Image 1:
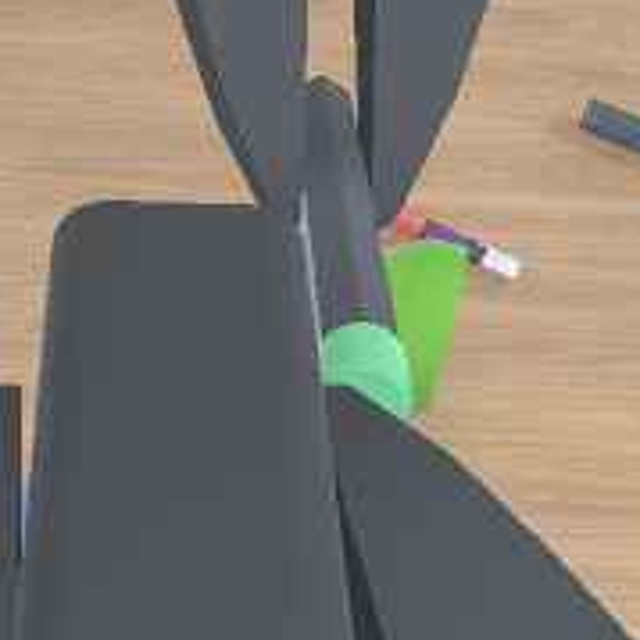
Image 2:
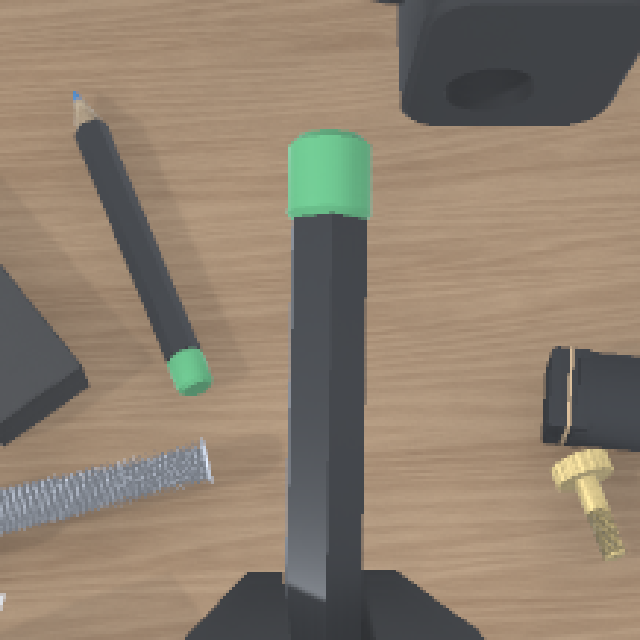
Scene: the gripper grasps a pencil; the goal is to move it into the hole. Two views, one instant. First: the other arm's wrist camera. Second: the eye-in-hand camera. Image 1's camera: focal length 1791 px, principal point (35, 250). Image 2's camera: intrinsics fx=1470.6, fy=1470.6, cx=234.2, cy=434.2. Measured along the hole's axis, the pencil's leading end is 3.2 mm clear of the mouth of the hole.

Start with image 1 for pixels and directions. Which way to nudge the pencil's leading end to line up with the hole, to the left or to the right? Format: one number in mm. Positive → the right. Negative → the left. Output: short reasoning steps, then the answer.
Leading end at (365, 404), hole at (199, 367)
Gap along the axis ≈ 3.2 mm
Pushed straight in, it lands at (368, 423)
Its miss has a component of 163.5 px to the right
Scale that way ≈ 9.79 px/mm
Offset = 163.5 / 9.79 = 16.7 mm
Final answer: -16.7
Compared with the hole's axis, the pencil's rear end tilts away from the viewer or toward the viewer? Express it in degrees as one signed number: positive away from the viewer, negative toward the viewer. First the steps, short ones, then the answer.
Leading end at (365, 404)
50 mm back along its center line: (335, 207)
If it were straight, that would be at (329, 164)
The difference has a component of 42.0 px away from the viewer
At about 6.6 px/mm, that's 42.0 / 6.6 = 6.4 mm
Its rear end leans asin(6.4 / 50) = 7° that way, so its leading end points toward the viewer
Final answer: 7
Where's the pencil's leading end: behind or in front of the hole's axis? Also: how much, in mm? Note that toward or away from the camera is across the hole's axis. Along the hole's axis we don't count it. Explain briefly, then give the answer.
Image 1: leading end at (365, 404), hole at (199, 367)
Image 2: leading end at (330, 139), hole at (489, 90)
Let g be the gap along the axis, d the offset away from image 1's camera, and s the offset to the right in image 1
s ≈ 16.7 mm
In image 1 it looks -4.3 mm out along the axis: 0.6 g - 0.8 d + 0.06 s = -4.3
In image 2 it looks 4.0 mm out along the axis: 0.9 g + 0.41 d - 0.15 s = 4.0
Solving: g = 3.1 mm, d = 9.0 mm
Final answer: Behind, 9.0 mm
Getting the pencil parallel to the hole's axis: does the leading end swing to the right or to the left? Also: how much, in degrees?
0°
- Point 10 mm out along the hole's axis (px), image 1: (197, 311)
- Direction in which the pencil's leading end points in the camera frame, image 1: [-0.09, 0.44, -0.90]
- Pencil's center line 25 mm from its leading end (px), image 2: (326, 349)
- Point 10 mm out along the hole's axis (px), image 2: (493, 172)
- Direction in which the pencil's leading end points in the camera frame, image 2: [0.02, -0.99, 0.10]
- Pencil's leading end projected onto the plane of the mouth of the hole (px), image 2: (329, 114)
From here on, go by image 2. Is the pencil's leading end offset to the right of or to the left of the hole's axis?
Left
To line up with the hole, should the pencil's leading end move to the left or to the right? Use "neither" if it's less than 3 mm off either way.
Right
